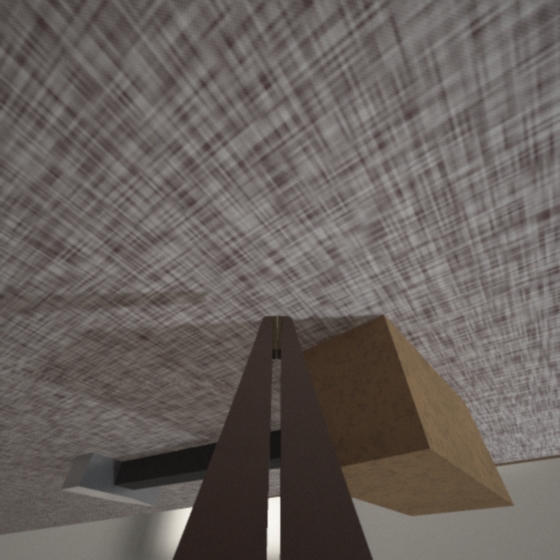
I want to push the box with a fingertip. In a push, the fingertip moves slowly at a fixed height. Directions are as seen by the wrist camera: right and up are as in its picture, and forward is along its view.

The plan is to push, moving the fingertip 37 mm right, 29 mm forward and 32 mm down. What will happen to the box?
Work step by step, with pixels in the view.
The push goes from (277, 320) to (351, 376).
In the view, it goes mostly right.
The center of mass is at (399, 431). Projected to the push's height, it's at (392, 407).
The push's line passes through the center of mass.
Pushing right, through the center of mass, slides it with almost no turn.
Answer: It slides along with almost no turn.
